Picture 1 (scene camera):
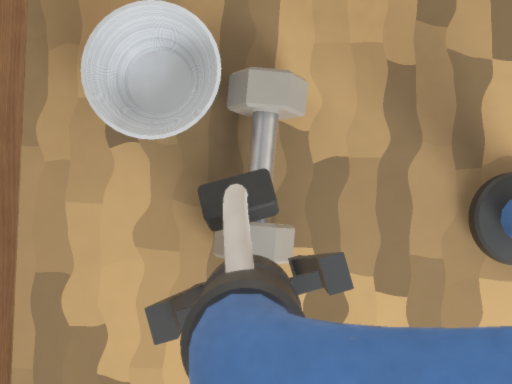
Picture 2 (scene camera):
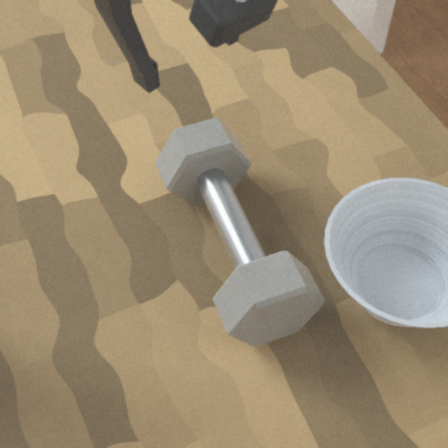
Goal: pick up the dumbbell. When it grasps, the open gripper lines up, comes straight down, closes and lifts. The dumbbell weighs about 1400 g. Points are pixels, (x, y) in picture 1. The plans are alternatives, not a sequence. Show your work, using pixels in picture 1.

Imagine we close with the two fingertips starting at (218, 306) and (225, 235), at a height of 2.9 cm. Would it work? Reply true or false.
Way in: a finger hits the dumbbell at (234, 226).
Answer: false

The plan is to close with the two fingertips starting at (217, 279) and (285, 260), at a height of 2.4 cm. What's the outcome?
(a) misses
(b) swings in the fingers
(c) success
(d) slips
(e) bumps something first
Way in: a finger hits the dumbbell at (283, 252).
Answer: e
